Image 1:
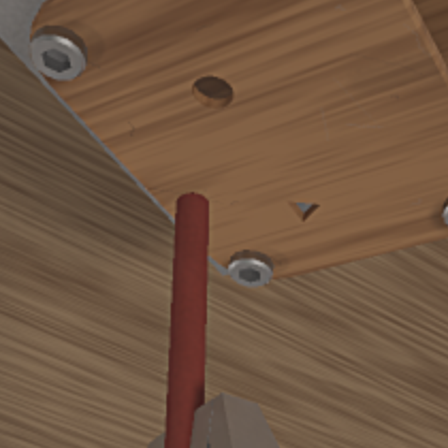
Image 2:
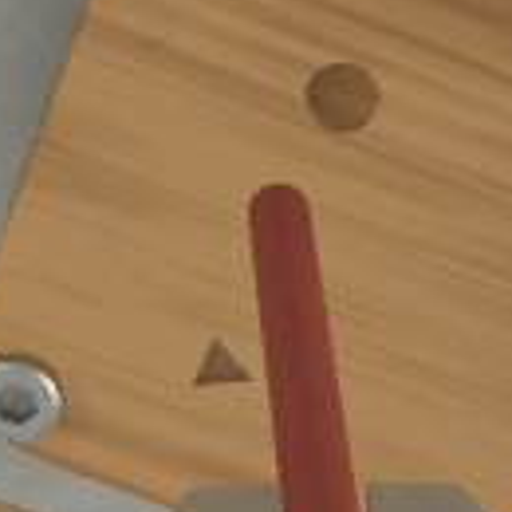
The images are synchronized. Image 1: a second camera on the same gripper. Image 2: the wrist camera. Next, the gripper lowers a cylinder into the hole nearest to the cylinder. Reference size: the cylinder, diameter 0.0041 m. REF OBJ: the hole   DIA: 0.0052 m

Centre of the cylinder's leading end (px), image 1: x=192, y=201
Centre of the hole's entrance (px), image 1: x=212, y=92
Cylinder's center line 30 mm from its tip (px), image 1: x=185, y=412
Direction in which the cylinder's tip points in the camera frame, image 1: [0.00, -0.88, 0.48]
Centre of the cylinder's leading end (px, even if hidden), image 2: x=278, y=207
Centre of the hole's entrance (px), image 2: x=341, y=98
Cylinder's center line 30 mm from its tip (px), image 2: x=316, y=478
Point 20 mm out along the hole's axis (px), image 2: x=332, y=223
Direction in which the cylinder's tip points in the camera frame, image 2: [-0.03, -0.58, 0.82]
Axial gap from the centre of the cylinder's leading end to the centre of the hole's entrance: 13.5 mm
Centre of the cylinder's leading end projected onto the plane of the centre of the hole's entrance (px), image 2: x=288, y=124
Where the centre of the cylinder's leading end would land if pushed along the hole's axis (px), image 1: x=209, y=117

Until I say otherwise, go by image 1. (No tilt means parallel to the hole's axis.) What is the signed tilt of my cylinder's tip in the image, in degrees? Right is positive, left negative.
-7°

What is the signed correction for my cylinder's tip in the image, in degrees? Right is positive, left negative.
7°

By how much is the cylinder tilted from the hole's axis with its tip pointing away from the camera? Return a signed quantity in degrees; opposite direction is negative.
4

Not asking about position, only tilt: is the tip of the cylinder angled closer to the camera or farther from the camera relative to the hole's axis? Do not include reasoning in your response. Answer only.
Farther

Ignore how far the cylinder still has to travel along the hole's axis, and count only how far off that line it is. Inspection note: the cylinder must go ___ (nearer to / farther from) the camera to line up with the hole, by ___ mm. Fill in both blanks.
Nearer to, 4.2 mm
